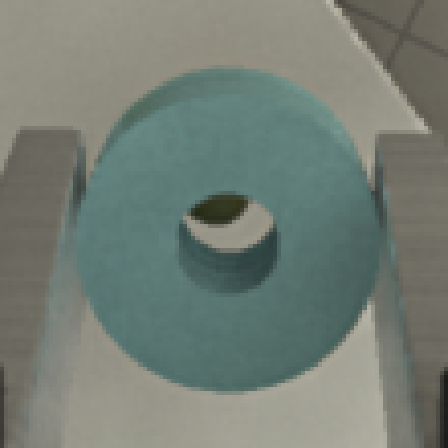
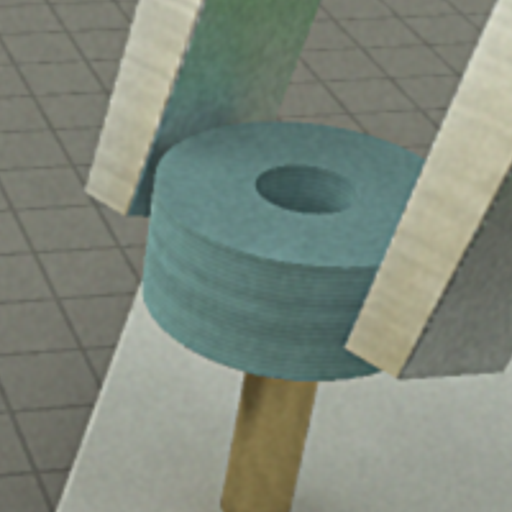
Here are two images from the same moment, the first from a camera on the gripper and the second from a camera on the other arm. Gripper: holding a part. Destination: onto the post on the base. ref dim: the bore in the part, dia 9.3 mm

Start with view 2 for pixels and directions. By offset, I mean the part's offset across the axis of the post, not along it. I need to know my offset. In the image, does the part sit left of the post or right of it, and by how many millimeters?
Left of it, 0.9 mm

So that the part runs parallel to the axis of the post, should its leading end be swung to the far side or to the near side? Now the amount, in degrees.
near side, 1°

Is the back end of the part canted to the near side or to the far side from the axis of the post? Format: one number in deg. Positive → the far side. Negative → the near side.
-1

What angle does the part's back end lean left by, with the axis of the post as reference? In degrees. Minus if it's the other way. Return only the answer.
1

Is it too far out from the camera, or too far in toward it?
Too far out from the camera, 1.1 mm.
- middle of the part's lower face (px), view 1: [229, 204]
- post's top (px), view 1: [215, 191]
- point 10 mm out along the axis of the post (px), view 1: [213, 224]
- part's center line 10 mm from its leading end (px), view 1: [228, 237]
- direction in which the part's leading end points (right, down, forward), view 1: [0.02, -0.07, 1.00]
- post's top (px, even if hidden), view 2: [289, 338]
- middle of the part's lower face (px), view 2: [286, 301]
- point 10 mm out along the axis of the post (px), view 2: [308, 245]
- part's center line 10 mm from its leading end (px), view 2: [303, 207]
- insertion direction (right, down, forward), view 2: [-0.04, 0.78, 0.63]
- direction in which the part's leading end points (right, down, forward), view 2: [-0.03, 0.77, 0.63]
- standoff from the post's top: 3.2 mm
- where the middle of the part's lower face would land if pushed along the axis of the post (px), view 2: [280, 330]
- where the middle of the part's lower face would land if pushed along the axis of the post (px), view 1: [229, 194]

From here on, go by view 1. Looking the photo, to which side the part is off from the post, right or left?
Right

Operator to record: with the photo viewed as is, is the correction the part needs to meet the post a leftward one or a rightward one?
Leftward
